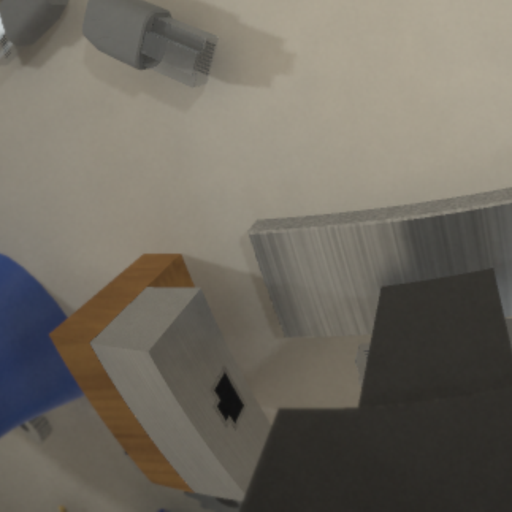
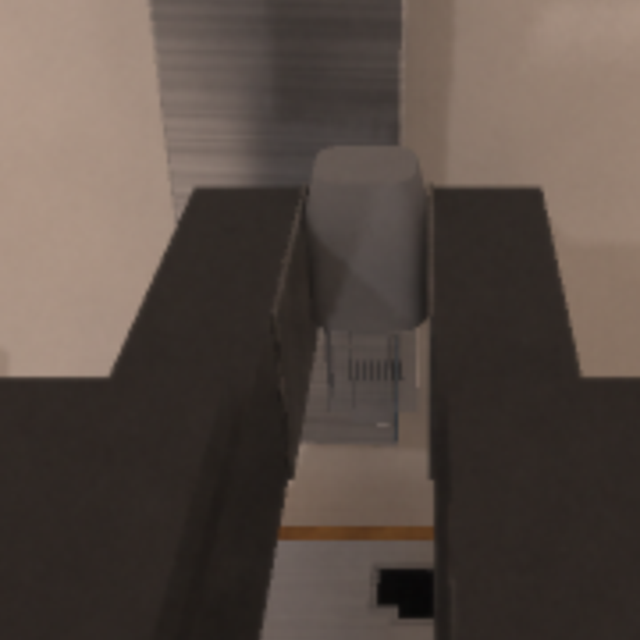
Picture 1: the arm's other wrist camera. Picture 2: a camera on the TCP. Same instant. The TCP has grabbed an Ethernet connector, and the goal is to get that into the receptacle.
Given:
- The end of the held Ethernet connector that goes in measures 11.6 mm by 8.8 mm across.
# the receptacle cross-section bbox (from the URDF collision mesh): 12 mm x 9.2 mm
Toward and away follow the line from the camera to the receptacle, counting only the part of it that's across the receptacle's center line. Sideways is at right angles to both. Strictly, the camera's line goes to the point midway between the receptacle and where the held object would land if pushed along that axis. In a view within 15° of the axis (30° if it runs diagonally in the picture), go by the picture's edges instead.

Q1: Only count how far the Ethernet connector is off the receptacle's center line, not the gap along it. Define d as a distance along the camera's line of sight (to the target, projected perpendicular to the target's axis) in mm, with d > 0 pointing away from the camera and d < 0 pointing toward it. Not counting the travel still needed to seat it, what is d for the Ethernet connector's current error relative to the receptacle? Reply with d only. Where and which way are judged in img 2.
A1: 3.7

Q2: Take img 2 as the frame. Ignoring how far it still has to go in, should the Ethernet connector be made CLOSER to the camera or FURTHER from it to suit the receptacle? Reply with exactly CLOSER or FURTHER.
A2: CLOSER

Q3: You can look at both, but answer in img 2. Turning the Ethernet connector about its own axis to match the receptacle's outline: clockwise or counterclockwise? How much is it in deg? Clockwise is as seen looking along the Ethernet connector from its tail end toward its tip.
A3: 0°

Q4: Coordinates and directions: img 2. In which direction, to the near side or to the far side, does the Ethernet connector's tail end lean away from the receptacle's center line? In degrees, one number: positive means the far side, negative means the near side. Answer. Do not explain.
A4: 0

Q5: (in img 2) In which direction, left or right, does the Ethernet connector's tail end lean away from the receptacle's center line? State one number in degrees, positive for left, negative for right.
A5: 0

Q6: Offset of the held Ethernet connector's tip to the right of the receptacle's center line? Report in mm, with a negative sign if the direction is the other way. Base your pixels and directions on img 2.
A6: -5.4
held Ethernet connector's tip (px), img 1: (363, 372)
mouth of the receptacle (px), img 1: (229, 398)
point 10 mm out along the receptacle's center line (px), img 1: (267, 400)
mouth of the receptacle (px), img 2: (416, 587)
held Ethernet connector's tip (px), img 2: (374, 398)
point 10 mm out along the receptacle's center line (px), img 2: (416, 541)
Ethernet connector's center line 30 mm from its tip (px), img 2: (367, 202)
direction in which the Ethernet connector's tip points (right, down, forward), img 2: [0.00, 0.84, 0.54]
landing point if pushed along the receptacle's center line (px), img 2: (381, 569)
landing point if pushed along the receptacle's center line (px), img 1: (225, 372)
